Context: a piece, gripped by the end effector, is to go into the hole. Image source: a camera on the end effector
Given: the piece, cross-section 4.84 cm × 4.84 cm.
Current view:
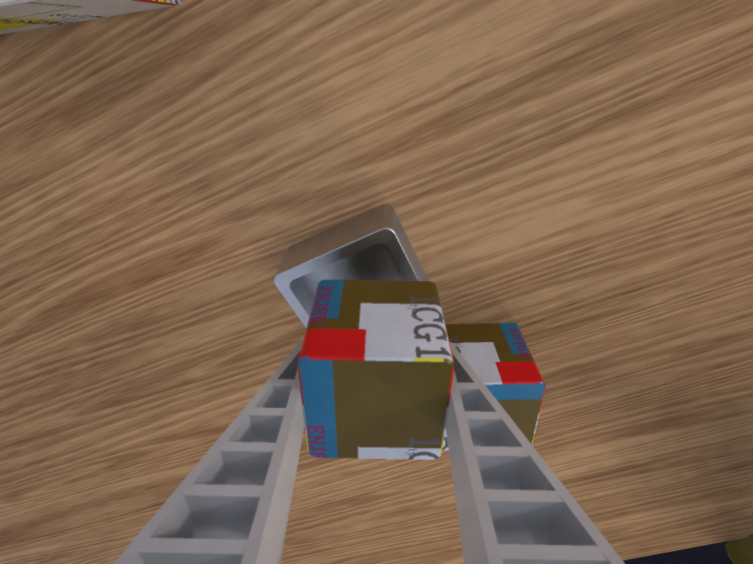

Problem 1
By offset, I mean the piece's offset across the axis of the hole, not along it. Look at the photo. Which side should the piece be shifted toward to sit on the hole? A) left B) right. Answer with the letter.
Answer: A
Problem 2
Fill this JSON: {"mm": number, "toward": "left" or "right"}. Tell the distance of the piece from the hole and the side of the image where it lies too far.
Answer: {"mm": 8, "toward": "right"}
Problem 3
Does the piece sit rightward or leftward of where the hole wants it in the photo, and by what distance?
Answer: Rightward, 8 mm
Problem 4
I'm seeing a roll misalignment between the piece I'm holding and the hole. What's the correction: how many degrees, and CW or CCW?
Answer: 27° CCW
